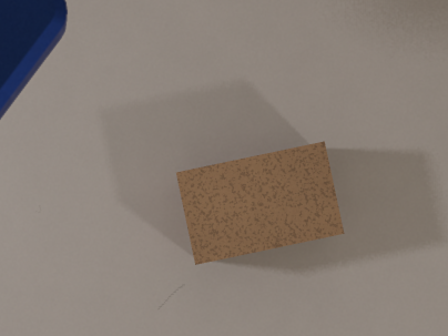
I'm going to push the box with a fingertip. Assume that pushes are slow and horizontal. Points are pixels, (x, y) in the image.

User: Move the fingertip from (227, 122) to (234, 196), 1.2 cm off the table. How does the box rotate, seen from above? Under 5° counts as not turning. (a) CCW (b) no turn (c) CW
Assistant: a

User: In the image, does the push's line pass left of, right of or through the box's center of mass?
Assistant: Left of it

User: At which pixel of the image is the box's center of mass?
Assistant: (257, 203)

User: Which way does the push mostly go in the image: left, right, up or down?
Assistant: down
